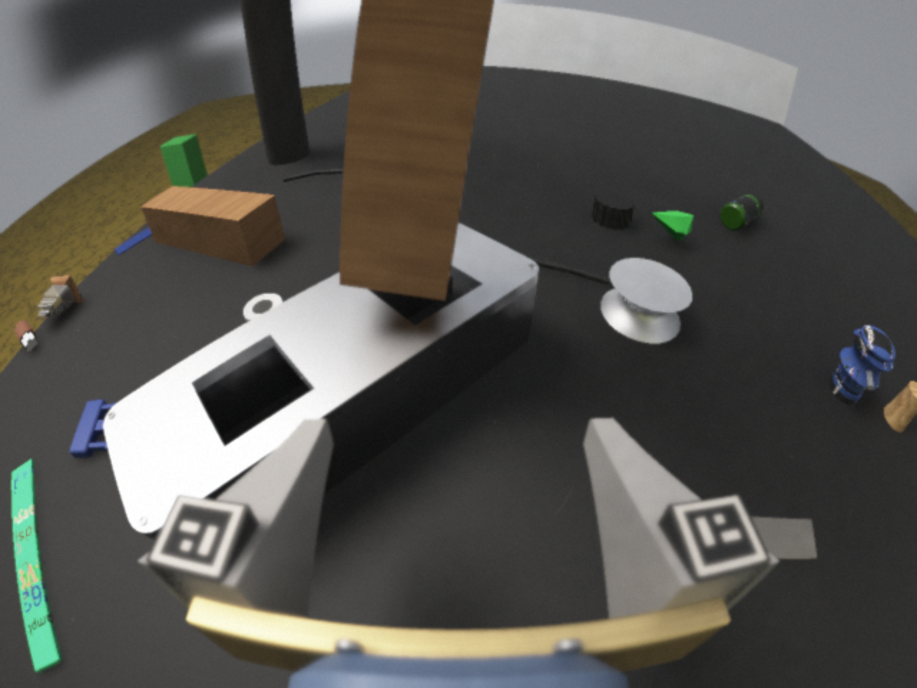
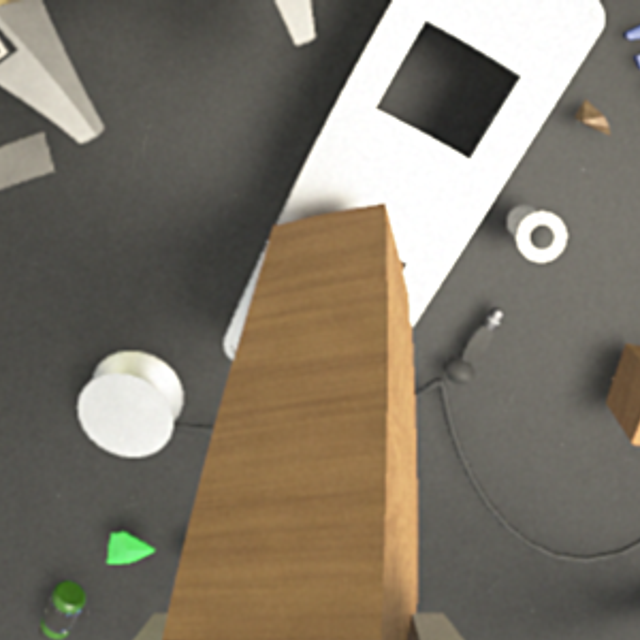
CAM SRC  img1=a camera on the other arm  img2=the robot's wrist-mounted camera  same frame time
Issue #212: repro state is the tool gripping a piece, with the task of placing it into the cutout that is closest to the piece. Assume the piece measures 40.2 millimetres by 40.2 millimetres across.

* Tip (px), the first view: (400, 270)
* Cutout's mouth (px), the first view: (420, 283)
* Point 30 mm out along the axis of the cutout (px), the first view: (417, 226)
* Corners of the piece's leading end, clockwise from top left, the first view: (365, 247), (452, 259), (445, 300), (339, 285)
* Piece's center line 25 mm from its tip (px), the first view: (406, 212)
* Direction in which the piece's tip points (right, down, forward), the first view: [-0.14, 0.82, 0.55]
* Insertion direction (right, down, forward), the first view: [0.00, 0.71, 0.71]
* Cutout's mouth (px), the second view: (339, 283)
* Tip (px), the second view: (344, 260)
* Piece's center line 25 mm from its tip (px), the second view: (340, 298)
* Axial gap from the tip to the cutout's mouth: 17.0 mm
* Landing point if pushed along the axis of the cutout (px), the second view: (343, 247)
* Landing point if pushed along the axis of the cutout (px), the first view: (404, 302)
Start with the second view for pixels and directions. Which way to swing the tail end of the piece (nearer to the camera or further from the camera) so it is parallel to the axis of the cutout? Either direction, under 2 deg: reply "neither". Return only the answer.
Nearer
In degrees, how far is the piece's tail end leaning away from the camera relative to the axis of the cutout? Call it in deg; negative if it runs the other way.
13
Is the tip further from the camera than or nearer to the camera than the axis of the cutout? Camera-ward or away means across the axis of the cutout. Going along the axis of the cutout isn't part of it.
Nearer
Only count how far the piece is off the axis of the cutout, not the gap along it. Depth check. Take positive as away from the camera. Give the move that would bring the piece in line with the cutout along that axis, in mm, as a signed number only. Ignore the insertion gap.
+15.1
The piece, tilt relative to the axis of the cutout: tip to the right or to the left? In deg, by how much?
5 deg right
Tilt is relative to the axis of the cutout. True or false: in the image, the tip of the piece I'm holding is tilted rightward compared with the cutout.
True
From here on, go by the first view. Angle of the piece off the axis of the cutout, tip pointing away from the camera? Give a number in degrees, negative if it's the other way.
-10
